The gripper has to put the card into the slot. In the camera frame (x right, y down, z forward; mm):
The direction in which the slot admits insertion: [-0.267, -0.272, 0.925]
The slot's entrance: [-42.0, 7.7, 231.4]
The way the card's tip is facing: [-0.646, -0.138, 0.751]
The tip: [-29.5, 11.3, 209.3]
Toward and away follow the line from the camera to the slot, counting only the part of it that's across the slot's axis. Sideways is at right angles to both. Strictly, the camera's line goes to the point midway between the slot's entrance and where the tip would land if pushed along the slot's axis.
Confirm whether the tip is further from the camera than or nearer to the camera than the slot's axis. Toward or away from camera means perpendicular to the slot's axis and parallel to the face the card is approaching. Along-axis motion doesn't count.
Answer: nearer

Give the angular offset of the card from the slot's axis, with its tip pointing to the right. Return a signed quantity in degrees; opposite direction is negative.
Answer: -25.2

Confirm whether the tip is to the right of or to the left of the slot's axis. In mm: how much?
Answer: right, 6.6 mm
